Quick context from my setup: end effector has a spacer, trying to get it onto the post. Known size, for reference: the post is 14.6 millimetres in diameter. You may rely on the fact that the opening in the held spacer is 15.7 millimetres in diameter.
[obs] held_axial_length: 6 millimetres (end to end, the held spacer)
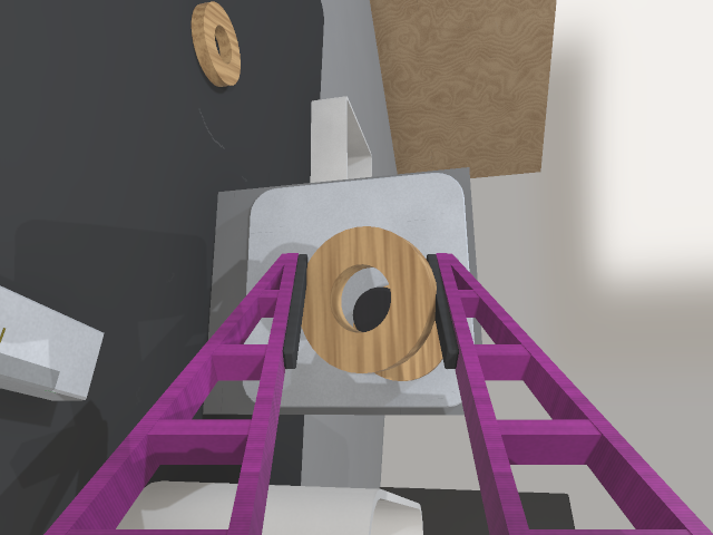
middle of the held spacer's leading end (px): (370, 300)
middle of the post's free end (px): (379, 313)
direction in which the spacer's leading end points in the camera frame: [0.45, 0.15, 0.88]
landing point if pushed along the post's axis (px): (378, 307)

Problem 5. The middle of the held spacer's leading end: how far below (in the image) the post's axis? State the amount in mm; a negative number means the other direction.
-1.5

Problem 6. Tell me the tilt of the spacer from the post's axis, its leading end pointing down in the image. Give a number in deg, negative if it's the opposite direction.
-4
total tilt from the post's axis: 15 deg
